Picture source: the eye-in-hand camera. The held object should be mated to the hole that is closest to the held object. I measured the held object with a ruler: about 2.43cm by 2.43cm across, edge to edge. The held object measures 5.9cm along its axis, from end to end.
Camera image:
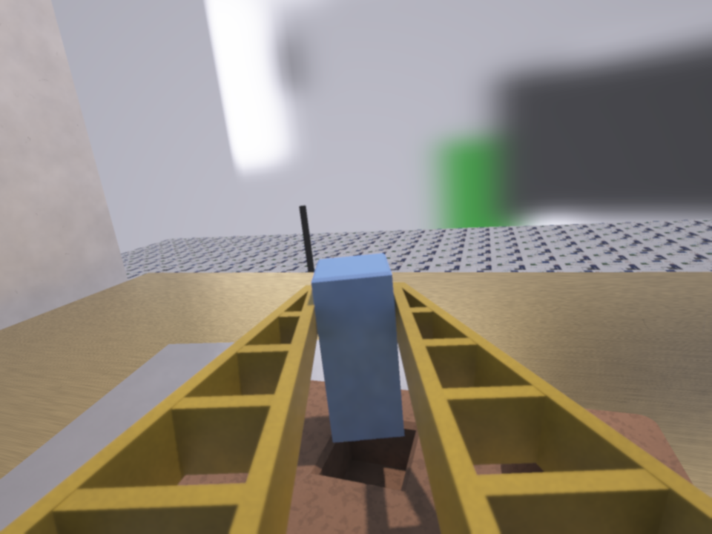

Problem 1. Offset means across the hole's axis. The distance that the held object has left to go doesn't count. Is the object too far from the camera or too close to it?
Too far from the camera, by 5.5 mm.

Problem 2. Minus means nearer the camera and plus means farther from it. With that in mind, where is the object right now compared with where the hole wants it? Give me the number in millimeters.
+5.5 mm

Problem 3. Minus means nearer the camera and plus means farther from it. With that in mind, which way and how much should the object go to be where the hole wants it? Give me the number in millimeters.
-5.5 mm

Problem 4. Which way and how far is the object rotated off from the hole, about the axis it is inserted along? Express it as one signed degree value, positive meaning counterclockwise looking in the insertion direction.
+19°
